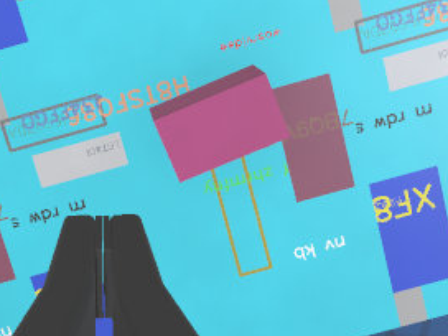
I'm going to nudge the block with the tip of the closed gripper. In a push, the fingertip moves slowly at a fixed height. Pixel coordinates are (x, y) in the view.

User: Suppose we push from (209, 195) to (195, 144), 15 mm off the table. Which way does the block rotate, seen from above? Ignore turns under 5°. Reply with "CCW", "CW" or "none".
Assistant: CW
